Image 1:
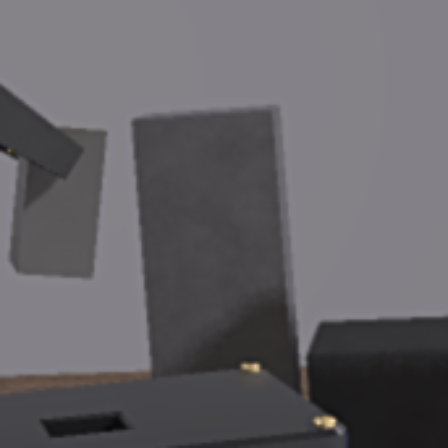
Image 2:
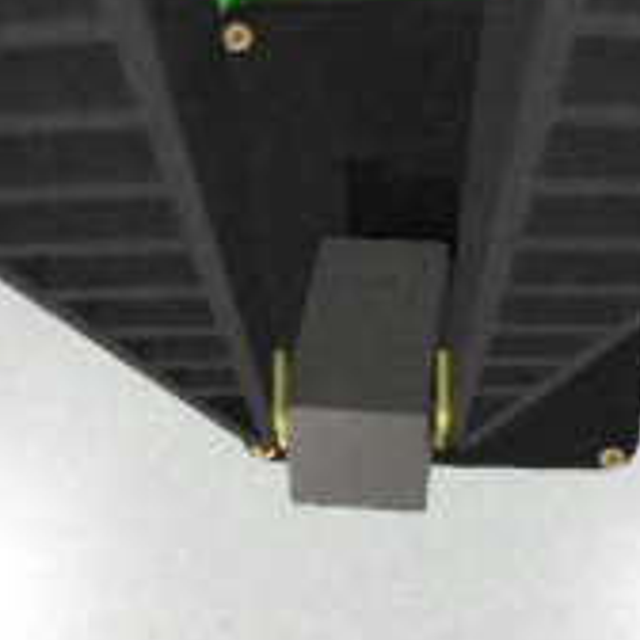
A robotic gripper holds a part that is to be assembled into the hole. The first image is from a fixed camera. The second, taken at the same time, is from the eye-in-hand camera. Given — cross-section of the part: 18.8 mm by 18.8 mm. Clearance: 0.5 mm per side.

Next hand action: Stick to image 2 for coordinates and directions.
Swing the part's rear end 3° to the right and 10° nearer to the camera, pivoting on its tip. Move the part 1.7 mm to the right and 6.0 mm further from the camera. Then guide it straight in.
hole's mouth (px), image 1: (86, 424)
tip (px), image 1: (50, 269)
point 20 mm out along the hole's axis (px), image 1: (80, 345)
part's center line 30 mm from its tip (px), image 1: (61, 150)
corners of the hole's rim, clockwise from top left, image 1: (42, 420), (117, 412), (131, 428), (53, 437)
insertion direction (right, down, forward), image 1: [0.08, 1.00, 0.03]
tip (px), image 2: (386, 288)
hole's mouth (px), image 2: (403, 211)
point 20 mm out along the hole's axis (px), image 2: (399, 262)
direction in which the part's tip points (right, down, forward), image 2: [0.12, -0.72, 0.68]
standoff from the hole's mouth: 40.2 mm
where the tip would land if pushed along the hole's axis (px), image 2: (396, 181)
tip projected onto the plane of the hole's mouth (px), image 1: (63, 428)

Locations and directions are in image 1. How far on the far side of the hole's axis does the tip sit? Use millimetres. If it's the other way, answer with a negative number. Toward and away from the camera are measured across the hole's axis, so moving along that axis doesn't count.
-2.0
